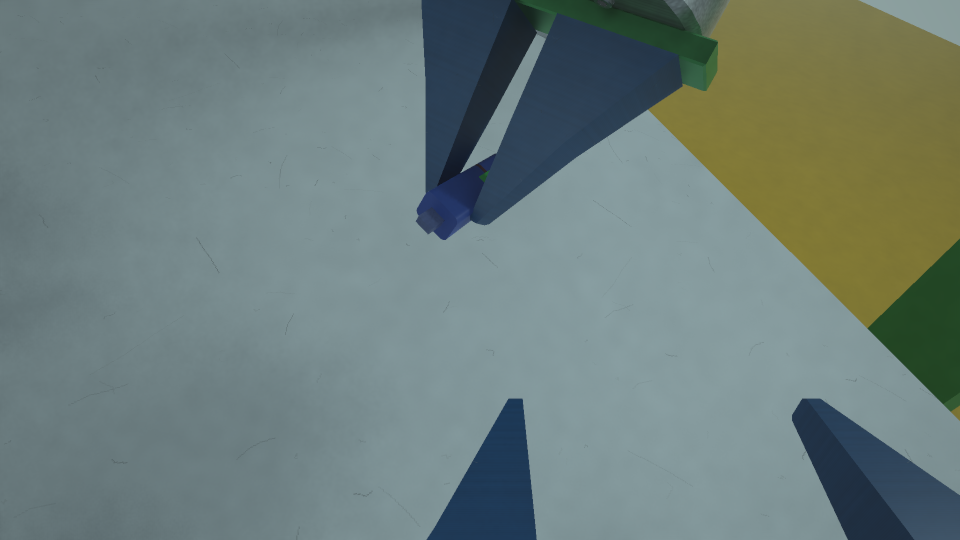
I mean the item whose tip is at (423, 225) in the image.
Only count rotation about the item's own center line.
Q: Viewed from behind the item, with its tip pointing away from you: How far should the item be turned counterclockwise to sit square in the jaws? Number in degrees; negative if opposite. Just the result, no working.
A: -23
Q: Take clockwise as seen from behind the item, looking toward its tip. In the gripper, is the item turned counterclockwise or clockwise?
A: counterclockwise
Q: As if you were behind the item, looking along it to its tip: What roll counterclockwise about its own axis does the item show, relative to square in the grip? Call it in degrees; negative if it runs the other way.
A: +23
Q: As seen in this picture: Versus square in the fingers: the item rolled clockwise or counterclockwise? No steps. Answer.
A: clockwise
